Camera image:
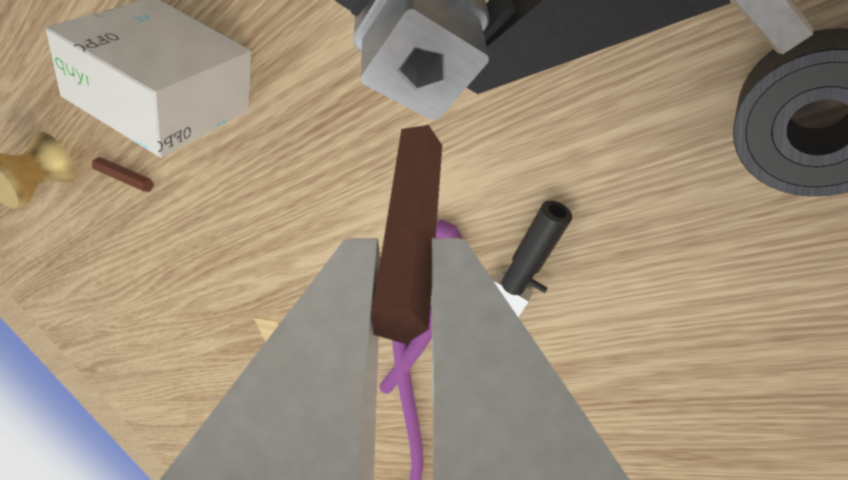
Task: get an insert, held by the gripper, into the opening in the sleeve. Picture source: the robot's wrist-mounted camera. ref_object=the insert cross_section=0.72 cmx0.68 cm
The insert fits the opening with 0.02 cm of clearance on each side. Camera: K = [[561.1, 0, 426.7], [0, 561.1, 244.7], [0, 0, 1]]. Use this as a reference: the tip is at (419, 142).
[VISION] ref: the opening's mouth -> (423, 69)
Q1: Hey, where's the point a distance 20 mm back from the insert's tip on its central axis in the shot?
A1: (408, 230)
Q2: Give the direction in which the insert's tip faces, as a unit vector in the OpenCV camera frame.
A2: [0.06, -0.73, 0.68]
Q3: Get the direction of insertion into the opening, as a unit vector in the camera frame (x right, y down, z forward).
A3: [-0.05, -0.78, 0.62]
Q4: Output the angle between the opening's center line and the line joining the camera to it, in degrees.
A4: 34
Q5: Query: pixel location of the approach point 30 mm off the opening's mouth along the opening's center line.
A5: (434, 205)
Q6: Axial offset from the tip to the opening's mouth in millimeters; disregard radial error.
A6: 10 mm
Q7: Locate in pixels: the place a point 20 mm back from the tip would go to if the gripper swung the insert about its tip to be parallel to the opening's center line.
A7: (425, 238)
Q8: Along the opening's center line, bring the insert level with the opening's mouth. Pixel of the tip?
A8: (416, 102)
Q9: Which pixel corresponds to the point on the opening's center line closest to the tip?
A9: (426, 109)
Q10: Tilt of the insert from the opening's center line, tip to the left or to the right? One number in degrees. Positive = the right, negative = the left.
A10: +6
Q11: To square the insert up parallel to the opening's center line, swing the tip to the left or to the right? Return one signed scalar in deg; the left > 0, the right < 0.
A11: +6
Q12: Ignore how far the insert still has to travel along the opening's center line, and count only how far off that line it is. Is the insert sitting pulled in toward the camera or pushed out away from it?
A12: Pushed out away from the camera, 6 mm.
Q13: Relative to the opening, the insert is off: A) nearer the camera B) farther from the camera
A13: B
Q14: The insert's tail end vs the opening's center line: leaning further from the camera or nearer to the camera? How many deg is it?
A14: 5° nearer
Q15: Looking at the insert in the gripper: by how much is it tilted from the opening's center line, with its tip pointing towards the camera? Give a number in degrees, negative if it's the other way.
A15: -5
